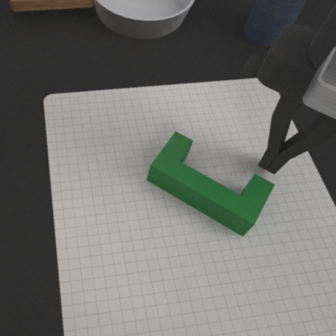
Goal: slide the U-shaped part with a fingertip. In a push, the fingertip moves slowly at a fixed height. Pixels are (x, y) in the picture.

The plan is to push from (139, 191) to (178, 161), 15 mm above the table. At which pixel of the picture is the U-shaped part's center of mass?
(205, 186)

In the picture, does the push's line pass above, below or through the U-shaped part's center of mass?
Above it

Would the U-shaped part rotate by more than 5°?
Yes
